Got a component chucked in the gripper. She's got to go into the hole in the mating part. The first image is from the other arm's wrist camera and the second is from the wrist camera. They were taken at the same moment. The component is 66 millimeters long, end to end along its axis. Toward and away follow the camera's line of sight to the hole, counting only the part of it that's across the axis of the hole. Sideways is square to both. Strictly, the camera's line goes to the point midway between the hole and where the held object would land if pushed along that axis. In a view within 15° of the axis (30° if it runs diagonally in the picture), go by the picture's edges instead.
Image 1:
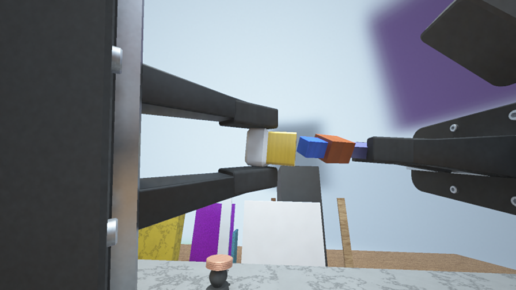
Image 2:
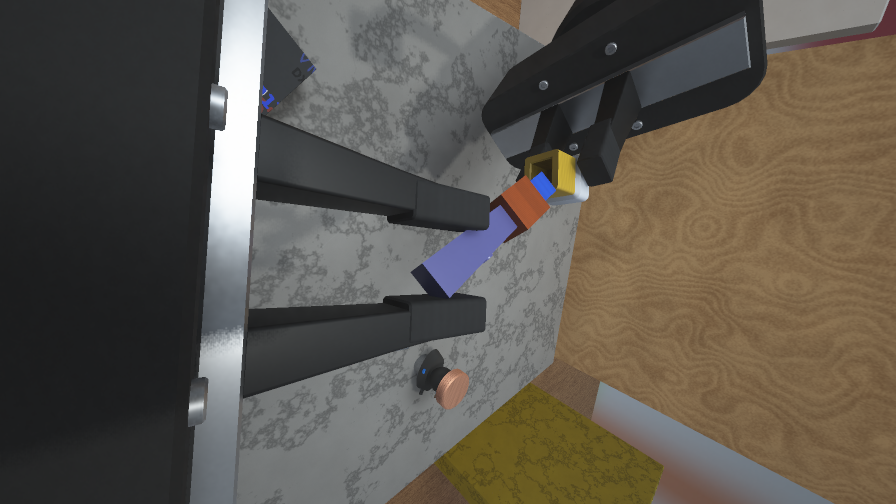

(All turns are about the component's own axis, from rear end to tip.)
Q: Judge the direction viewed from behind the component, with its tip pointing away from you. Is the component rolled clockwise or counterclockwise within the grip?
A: Counterclockwise
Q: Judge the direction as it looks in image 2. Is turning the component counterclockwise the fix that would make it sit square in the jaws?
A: No
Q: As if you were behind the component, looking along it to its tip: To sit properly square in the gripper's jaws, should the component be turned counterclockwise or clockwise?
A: Clockwise
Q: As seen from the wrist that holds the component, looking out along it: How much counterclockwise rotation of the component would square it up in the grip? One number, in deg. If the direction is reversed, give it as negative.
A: -23
